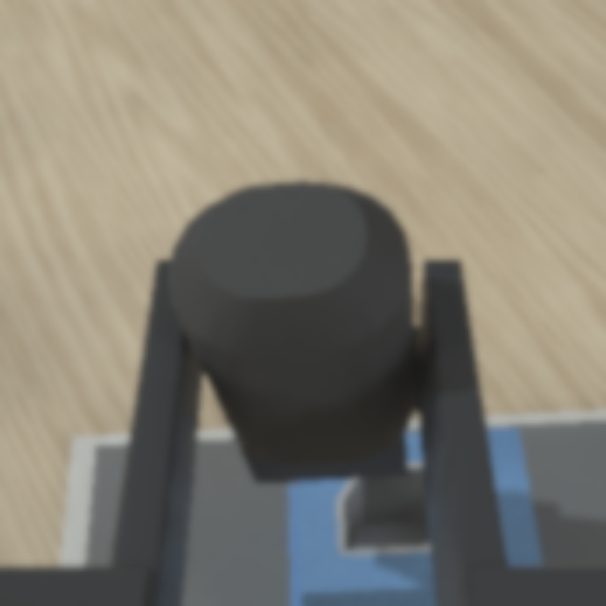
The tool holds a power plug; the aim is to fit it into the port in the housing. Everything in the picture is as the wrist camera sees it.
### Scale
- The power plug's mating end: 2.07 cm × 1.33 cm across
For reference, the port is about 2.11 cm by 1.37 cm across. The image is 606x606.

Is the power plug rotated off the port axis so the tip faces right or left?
right
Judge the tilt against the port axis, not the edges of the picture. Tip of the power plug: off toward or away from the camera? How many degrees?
Away, 16°
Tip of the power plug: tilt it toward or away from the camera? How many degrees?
Toward, 16°
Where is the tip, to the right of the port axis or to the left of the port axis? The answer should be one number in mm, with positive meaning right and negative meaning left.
-12
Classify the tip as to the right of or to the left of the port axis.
left
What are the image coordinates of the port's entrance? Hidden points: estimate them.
[414, 506]
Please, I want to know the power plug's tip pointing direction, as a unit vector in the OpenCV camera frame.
[0.10, 0.39, 0.91]
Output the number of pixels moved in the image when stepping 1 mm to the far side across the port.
5.7
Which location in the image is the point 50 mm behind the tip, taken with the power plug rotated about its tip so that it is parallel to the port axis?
[319, 157]
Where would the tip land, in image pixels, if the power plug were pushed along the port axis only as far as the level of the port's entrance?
[333, 508]
